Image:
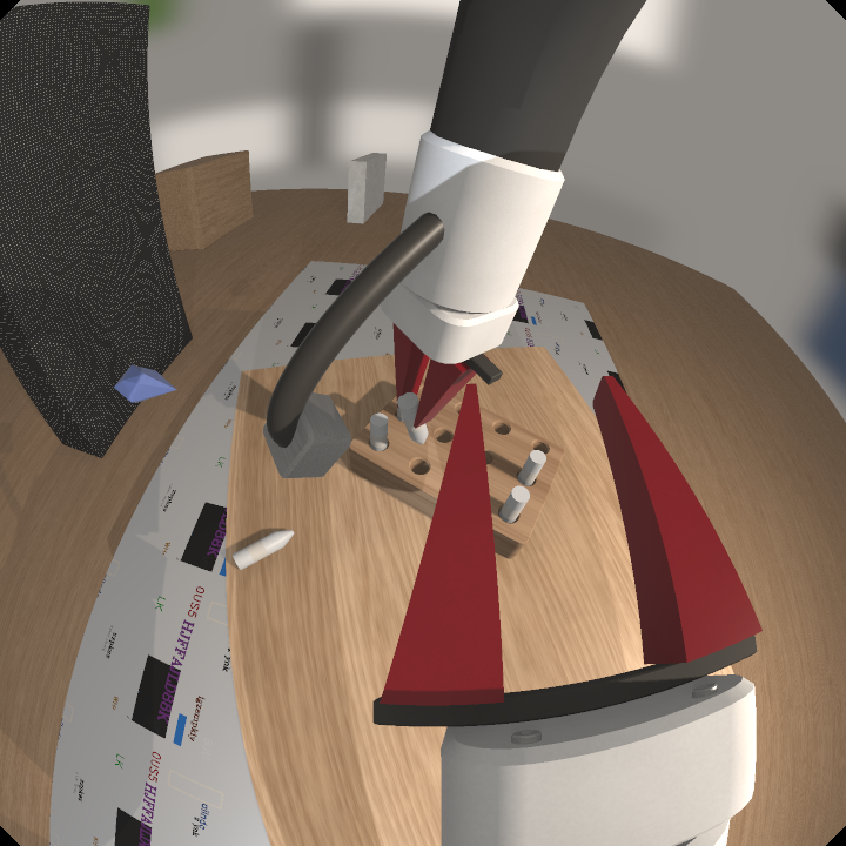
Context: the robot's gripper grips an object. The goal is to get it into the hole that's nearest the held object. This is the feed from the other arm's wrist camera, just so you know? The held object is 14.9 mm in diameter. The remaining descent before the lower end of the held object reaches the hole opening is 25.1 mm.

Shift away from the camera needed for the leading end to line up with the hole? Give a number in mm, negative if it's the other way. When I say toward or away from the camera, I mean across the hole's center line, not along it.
-5.1

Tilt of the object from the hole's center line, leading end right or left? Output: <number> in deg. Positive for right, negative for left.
15

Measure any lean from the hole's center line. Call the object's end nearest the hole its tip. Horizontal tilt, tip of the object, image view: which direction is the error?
Right

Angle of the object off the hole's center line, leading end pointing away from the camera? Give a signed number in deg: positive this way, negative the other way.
10

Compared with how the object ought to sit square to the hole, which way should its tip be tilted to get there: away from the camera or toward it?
Toward it
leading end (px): (421, 442)
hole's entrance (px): (419, 465)
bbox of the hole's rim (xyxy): [410, 458, 428, 473]
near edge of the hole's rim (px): (418, 473)
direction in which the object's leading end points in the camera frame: [0.17, 0.57, 0.81]
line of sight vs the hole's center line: 36 degrees
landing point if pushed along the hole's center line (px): (418, 460)
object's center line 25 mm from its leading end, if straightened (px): (425, 422)
